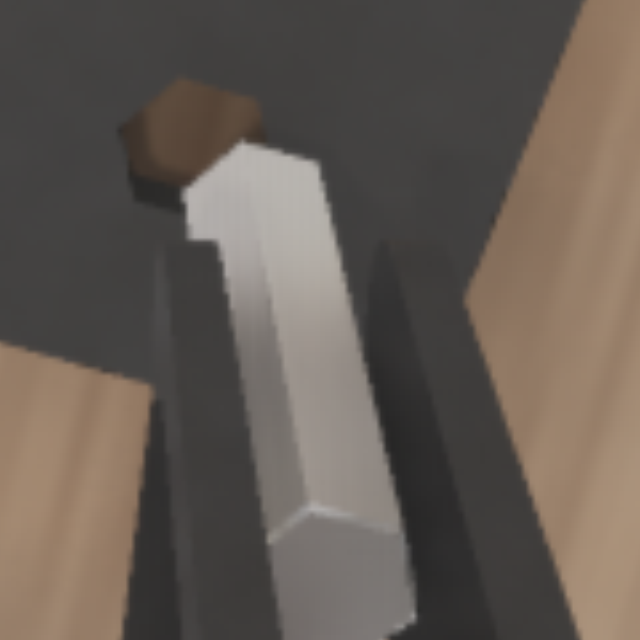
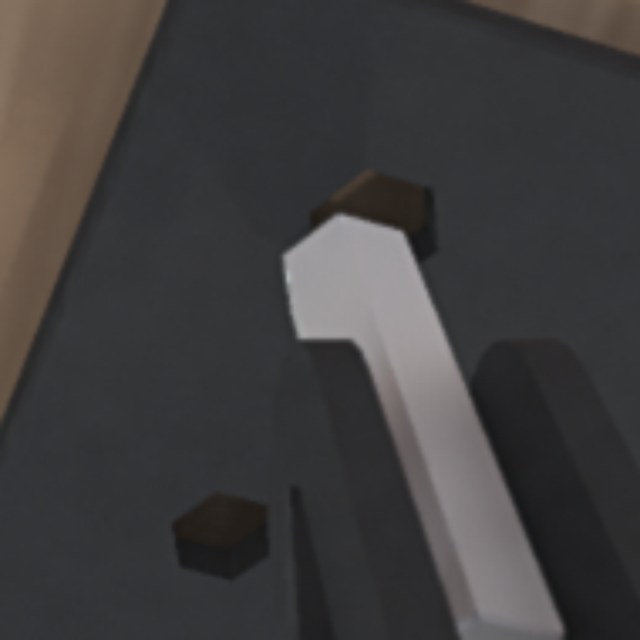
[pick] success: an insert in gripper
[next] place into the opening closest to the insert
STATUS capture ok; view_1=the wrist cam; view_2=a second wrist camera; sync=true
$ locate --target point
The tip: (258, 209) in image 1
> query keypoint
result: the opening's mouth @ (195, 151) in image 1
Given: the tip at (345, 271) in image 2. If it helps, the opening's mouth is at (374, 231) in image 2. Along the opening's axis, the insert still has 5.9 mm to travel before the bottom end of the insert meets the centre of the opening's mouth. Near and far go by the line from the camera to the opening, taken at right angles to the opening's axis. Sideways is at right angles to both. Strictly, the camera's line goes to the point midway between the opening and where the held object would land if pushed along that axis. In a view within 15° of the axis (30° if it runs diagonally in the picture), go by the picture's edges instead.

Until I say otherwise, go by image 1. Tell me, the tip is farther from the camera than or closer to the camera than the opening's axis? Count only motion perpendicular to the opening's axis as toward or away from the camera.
Farther

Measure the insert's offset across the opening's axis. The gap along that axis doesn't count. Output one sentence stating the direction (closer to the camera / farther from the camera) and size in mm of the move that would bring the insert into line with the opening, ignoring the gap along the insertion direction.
Move it 1.0 mm closer to the camera.

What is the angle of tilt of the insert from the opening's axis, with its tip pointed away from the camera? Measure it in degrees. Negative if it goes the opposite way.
0

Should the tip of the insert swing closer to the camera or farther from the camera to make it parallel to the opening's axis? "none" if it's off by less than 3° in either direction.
none

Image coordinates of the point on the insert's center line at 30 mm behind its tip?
(315, 516)

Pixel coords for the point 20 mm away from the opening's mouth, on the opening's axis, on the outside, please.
(221, 330)

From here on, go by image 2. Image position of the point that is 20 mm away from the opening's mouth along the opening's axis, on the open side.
(445, 411)

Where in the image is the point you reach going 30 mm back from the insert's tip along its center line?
(457, 599)

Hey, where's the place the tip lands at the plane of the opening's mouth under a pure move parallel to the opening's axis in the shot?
(329, 223)

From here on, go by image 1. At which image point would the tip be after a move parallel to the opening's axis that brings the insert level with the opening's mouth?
(249, 160)
